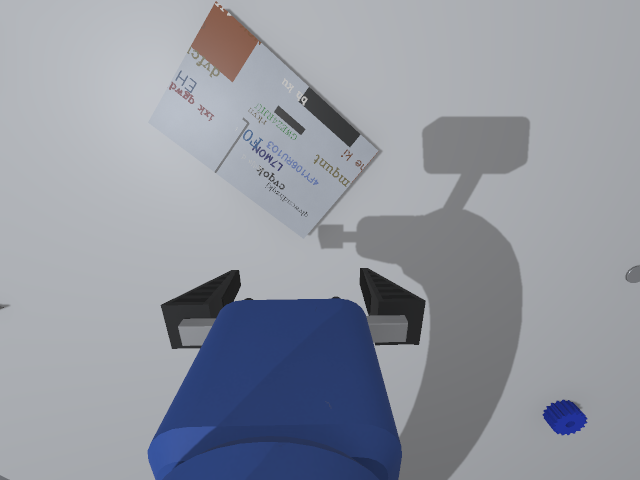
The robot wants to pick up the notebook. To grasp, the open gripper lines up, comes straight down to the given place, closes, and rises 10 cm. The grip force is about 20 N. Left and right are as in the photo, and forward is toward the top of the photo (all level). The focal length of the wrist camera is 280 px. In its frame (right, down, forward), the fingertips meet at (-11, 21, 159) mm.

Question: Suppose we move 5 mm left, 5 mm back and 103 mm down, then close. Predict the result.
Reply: It slips out as the fingers close.
